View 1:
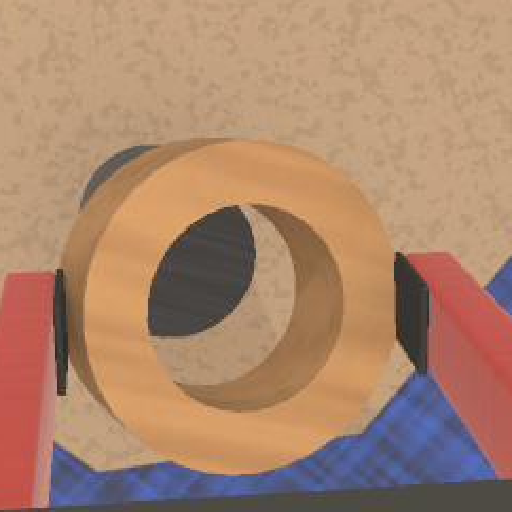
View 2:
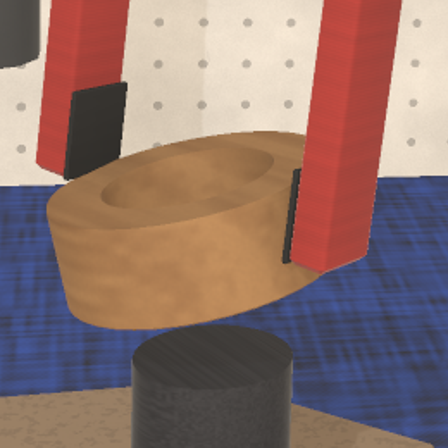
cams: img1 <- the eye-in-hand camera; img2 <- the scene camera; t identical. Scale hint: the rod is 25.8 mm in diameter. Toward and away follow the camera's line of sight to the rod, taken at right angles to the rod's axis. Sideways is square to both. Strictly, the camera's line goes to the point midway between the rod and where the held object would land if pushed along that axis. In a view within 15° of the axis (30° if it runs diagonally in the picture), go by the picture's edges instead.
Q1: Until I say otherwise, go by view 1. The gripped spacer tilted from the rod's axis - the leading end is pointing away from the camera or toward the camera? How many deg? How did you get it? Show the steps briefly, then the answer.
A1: Leading end at [207, 291]
10 mm back along its center line: [230, 301]
If it were straight, that would be at [218, 310]
The difference has a component of 2.1 px toward the camera
At about 6.89 px/mm, that's 2.1 / 6.89 = 0.3 mm
Its back end leans asin(0.3 / 10) = 2° that way, so its leading end points away from the camera
Answer: away, 2°
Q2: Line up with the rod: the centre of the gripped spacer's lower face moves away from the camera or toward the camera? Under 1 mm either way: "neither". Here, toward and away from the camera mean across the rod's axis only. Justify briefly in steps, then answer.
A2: View 1: leading end at [207, 291], rod at [174, 258]
View 2: leading end at [208, 272], rod at [213, 355]
Let g be the gap along the axis, d the offset away from view 1's camera, and s the offset to the right in view 1
s ≈ 1.9 mm
In view 1 it looks 6.4 mm out along the axis: 0.28 g + 0.96 d - 0.02 s = 6.4
In view 2 it looks 13.6 mm out along the axis: 0.91 g + 0.39 d + 0.1 s = 13.6
Solving: g = 13.6 mm, d = 2.8 mm
Answer: toward
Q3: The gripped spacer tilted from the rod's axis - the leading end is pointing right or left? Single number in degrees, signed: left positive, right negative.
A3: +12
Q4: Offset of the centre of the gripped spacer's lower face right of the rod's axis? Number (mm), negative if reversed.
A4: +1.9
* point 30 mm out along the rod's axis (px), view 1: [204, 314]
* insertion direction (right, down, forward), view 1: [-0.14, -0.20, 0.97]
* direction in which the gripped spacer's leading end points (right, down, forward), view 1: [-0.31, -0.07, 0.95]
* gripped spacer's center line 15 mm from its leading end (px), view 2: [190, 186]
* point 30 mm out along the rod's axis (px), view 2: [217, 183]
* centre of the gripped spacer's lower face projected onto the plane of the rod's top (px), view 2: [206, 348]
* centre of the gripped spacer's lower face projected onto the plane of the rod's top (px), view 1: [193, 267]
